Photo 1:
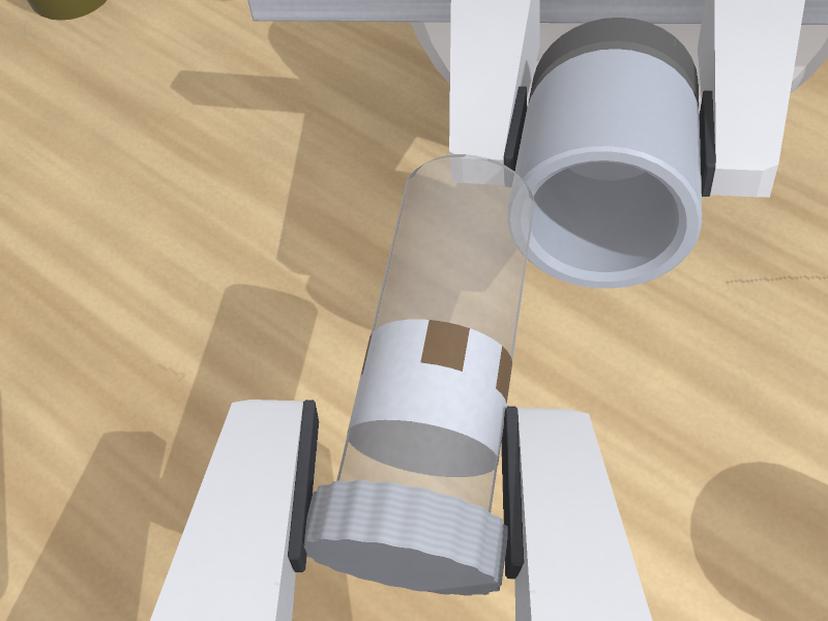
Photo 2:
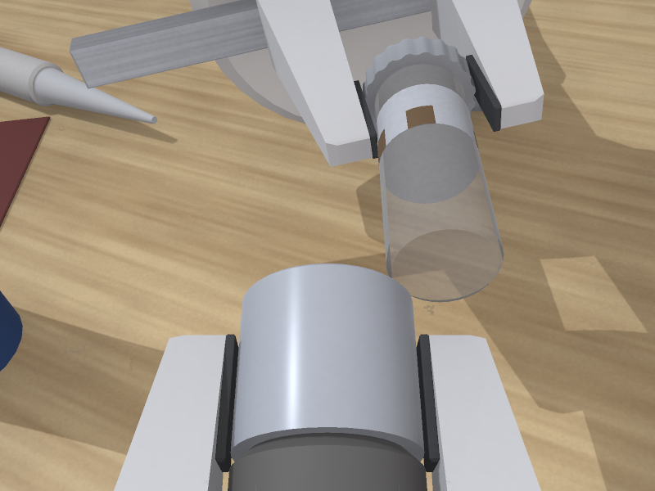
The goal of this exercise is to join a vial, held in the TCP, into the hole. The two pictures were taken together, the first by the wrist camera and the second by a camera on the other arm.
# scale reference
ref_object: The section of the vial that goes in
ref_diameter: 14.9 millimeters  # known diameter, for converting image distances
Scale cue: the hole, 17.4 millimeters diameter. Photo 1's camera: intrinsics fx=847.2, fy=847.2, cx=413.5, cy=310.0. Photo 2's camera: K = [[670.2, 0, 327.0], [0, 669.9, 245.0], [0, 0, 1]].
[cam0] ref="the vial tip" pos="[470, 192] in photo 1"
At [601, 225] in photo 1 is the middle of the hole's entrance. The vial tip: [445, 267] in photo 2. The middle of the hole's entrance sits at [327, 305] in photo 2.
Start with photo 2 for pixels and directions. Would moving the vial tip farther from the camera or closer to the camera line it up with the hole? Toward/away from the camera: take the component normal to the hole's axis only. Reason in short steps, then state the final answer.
Photo 2: tip at [445, 267], hole at [327, 305]
Photo 1: tip at [470, 192], hole at [601, 225]
Let g be the gap along the axis, d the offset away from photo 2's camera, and s the offset to the right in photo 2
s ≈ 15.4 mm
In photo 2 it looks 4.8 mm out along the axis: 0.89 g - 0.46 d + 0.05 s = 4.8
In photo 1 it looks -2.8 mm out along the axis: 0.67 g + 0.74 d - 0.07 s = -2.8
Solving: g = 2.3 mm, d = -4.4 mm
So: farther
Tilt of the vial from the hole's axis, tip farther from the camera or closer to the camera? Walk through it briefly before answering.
Tip at [445, 267]
30 mm back along its center line: [423, 129]
If it were straight, that would be at [426, 96]
The difference has a component of 29.6 px farther from the camera
At about 4.56 px/mm, that's 29.6 / 4.56 = 6.5 mm
Its rear end leans asin(6.5 / 30) = 13° that way, so its tip points closer to the camera
So: closer
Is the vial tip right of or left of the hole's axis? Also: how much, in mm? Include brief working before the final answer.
Tip at [445, 267], hole at [327, 305]
Gap along the axis ≈ 2.3 mm
Pushed straight in, it lands at [447, 283]
Its miss has a component of 120.5 px right
Scale that way ≈ 7.83 px/mm
Offset = 120.5 / 7.83 = 15.4 mm
So: 15.4 mm right
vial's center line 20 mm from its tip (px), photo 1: [441, 347]
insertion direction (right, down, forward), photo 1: [0.20, -0.74, 0.64]
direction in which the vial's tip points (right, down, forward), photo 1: [0.18, -0.87, 0.47]
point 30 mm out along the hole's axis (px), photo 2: [327, 134]
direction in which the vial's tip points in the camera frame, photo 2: [-0.01, 0.70, -0.71]
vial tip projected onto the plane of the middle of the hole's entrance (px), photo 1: [473, 179]
